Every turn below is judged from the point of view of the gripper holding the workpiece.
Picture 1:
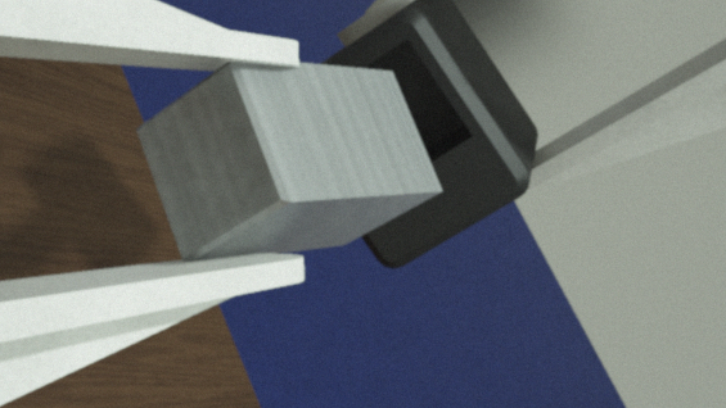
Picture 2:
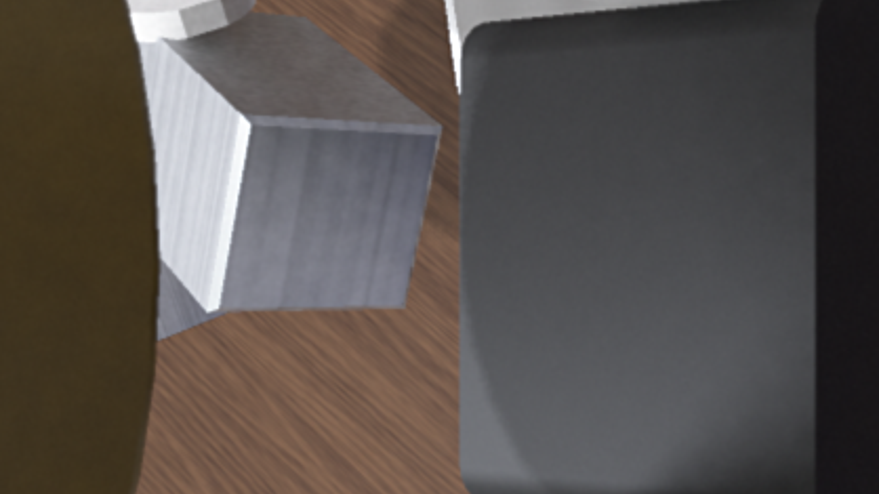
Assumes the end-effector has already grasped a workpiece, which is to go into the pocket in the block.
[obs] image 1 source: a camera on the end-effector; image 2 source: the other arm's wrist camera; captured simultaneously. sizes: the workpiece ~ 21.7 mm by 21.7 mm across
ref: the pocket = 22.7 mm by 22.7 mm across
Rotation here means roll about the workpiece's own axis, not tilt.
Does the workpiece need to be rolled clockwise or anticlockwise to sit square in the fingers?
clockwise
